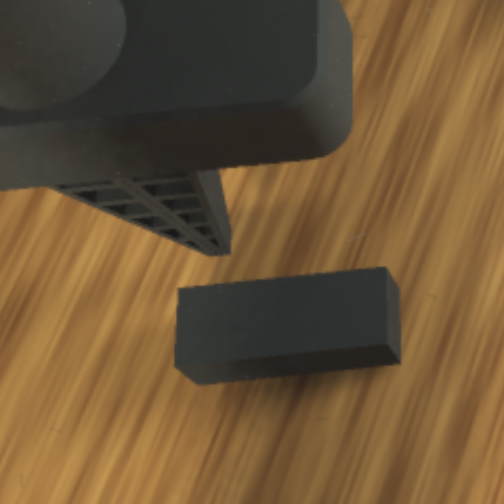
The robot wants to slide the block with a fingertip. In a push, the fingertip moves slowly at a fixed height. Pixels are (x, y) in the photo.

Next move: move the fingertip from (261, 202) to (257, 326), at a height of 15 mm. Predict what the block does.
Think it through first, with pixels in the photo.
In the photo, it goes mostly down.
The center of mass is at (291, 326). Projected to the push's height, it's at (288, 322).
The push's line passes left of the center of mass.
Pushing down, left of the center of mass, turns it counterclockwise.
Answer: It slides, and turns counterclockwise by about 25° (seen from above).
